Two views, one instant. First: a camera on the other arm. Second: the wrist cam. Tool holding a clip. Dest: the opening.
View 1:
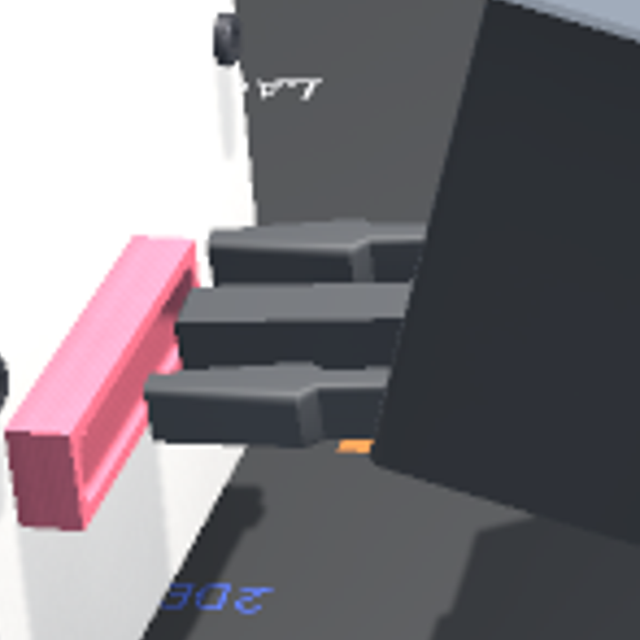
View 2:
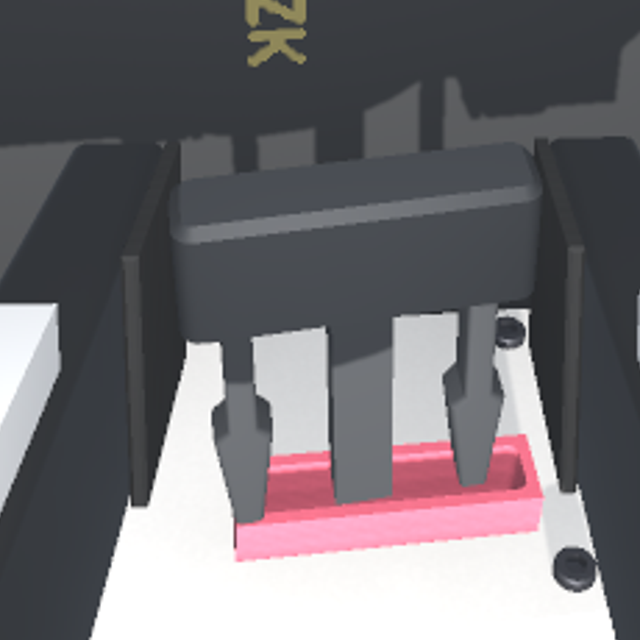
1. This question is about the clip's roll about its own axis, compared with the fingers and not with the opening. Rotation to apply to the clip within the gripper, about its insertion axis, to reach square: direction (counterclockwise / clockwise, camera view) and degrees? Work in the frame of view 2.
clockwise, 9°
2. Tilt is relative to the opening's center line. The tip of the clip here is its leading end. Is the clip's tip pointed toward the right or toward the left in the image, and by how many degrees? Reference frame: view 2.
Toward the right, 4°
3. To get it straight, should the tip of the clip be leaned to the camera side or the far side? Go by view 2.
Lean it 4° to the camera side.
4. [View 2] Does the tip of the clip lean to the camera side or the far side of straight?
It leans to the far side, by 4°.
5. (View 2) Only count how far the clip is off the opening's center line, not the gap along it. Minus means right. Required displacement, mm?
-3.0 mm
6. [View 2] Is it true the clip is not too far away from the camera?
Yes
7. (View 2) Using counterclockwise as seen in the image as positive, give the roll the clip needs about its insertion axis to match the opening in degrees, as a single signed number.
-2
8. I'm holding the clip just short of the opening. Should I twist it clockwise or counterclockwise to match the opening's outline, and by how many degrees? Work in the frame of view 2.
Clockwise, 2 degrees.
